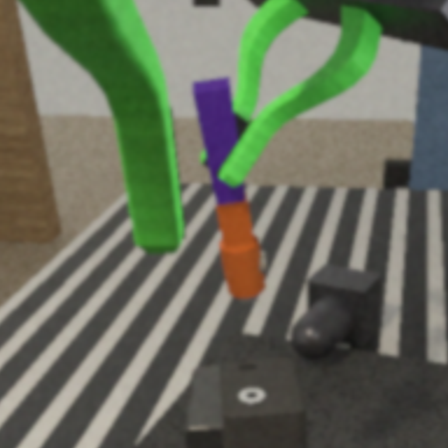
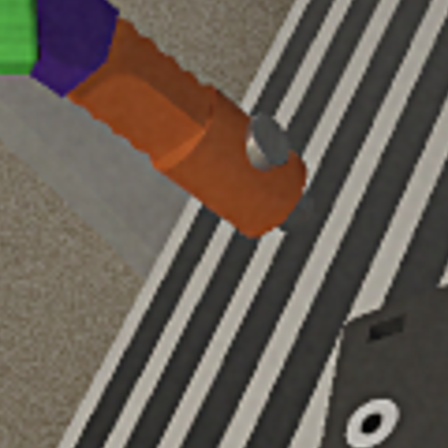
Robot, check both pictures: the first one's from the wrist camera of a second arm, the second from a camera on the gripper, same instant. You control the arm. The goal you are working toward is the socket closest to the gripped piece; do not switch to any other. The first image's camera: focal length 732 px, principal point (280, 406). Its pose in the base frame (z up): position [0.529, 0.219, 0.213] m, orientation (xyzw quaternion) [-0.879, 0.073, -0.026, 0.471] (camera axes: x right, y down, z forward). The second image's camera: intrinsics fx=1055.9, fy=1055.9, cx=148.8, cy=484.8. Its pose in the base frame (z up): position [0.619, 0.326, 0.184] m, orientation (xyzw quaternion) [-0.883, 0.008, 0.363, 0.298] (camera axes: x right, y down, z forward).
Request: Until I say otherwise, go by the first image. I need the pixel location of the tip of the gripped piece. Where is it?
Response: (249, 300)

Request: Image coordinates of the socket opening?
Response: (247, 367)

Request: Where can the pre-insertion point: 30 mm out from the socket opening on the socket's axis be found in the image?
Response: (243, 289)

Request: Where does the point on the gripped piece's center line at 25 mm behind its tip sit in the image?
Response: (237, 233)

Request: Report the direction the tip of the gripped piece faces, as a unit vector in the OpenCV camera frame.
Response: [0.12, 0.74, 0.66]

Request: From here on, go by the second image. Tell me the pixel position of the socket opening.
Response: (386, 328)

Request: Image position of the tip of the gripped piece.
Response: (298, 217)

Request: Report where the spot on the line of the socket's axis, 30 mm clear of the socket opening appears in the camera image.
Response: (274, 197)

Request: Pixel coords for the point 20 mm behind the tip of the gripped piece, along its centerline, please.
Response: (194, 135)

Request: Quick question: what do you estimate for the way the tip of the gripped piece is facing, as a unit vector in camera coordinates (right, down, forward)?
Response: [0.75, 0.38, 0.54]

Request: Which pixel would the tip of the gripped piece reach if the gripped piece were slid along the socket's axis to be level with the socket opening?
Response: (395, 330)

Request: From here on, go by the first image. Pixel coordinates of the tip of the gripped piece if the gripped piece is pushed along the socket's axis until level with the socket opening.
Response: (252, 368)

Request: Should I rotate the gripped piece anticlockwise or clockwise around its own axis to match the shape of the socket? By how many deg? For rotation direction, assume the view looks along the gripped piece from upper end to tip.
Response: Unclear from this view: somewhere between 23° clockwise and 9° anticlockwise. I'd look again from closer, or from another side.

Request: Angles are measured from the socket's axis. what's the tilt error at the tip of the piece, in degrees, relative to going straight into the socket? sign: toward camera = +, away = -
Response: -8°

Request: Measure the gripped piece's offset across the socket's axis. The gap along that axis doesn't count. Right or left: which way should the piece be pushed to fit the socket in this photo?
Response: It should be pushed to the left.

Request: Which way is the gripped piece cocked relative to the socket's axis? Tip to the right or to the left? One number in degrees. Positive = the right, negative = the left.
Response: +6

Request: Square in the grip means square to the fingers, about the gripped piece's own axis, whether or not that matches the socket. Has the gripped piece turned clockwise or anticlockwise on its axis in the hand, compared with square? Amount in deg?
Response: Hard to tell from this view: probably between 30° clockwise and 1° anticlockwise. I'd look again from closer, or from another side.
